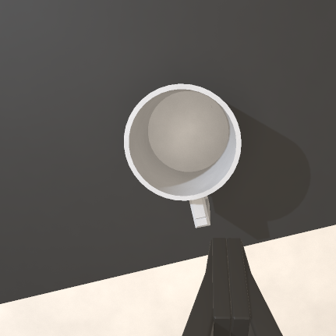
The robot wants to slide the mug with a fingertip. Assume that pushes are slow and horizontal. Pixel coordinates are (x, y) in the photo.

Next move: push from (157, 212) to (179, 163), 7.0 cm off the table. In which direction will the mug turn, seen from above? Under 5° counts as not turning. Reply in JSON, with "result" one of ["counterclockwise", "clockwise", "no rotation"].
{"result": "no rotation"}

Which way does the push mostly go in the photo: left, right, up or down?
up
